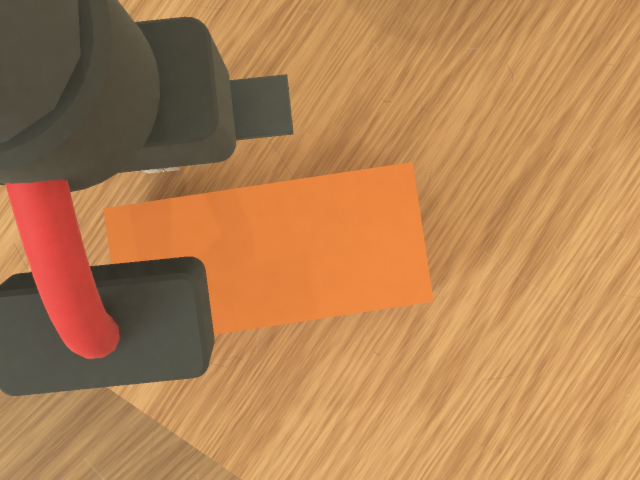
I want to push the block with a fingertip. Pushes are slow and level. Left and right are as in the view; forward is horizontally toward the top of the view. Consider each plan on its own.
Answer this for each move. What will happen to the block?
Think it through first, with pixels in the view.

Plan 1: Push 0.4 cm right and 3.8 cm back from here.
Center of mass: [271, 255]
Path: [163, 159] to [172, 245]
Looking along the push, its line passes 4.4 cm right of the center of mass.
Pushing on the right turns it counterclockwise.
Answer: It slides, and turns counterclockwise by about 20° (seen from above).

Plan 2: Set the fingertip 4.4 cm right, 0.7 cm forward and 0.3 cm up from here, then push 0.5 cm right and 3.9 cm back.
Center of mass: [271, 255]
Path: [262, 142] to [273, 232]
Looking along the push, its line passes 0.1 cm left of the center of mass.
That leaves almost no lever to turn it.
Answer: It slides along with almost no turn.
